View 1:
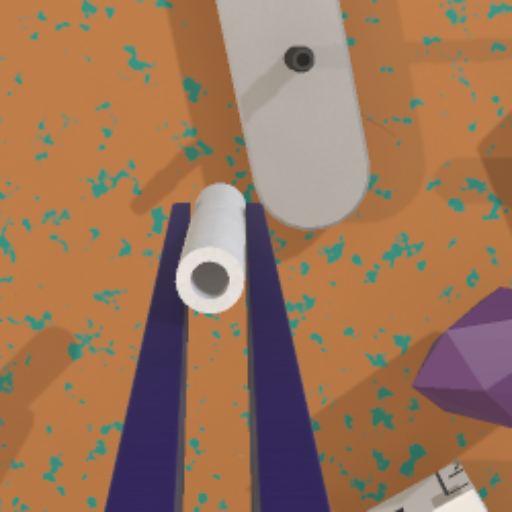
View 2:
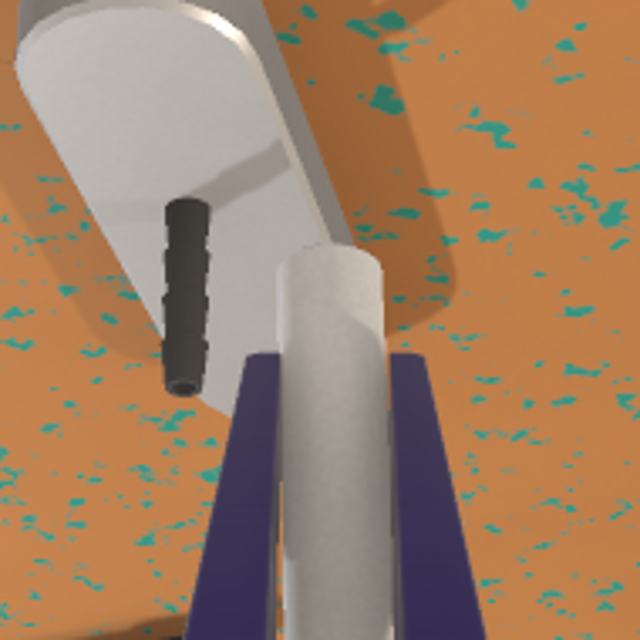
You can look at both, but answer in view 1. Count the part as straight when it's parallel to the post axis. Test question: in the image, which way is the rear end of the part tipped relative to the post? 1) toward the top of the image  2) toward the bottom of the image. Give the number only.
2
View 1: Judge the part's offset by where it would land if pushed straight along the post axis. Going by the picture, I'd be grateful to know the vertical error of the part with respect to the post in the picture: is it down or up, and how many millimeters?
Down, 27 mm
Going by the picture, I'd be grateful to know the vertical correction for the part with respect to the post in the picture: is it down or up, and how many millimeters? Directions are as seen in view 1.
Up, 27 mm
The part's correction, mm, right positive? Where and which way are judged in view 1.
15 mm
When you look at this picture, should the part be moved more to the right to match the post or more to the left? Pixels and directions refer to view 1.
right
